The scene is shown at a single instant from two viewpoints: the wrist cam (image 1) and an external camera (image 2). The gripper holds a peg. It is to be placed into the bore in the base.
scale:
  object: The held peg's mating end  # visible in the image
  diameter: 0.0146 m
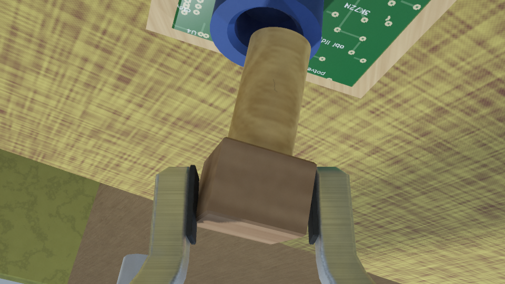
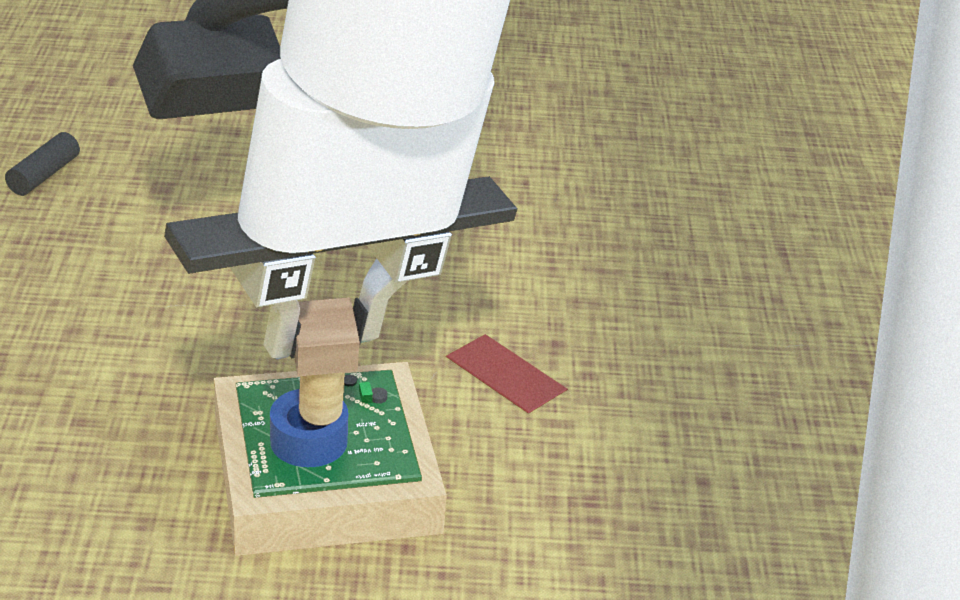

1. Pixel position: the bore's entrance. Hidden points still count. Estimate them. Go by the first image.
(265, 36)
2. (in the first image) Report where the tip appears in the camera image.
(280, 45)
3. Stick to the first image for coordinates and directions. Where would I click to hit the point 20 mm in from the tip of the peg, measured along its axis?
(264, 122)
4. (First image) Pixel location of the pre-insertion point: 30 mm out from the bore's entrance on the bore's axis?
(248, 144)
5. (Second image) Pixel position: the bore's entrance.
(309, 413)
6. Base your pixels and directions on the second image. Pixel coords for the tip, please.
(320, 408)
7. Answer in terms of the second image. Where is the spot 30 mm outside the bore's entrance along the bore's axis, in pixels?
(309, 343)
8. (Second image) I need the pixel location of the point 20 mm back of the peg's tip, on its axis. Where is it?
(322, 370)
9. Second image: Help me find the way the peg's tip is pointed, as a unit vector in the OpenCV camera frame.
[-0.10, 0.68, 0.73]
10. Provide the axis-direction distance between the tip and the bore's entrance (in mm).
1.5
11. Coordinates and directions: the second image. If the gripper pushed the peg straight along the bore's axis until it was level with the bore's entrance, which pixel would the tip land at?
(320, 411)
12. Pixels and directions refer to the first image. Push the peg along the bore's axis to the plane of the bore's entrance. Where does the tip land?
(280, 40)
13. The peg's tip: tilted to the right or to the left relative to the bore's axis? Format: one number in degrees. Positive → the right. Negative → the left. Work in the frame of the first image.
3
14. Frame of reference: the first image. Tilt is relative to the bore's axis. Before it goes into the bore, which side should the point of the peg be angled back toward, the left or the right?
It should be angled back toward the left.
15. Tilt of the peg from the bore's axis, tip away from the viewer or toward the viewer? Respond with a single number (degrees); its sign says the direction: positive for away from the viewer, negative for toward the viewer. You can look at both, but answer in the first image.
-10
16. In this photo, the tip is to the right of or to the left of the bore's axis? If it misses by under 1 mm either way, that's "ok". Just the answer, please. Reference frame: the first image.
Right
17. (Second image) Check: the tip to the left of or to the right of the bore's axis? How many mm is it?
3.9 mm right
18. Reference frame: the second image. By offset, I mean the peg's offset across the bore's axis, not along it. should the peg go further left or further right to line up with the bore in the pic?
further left
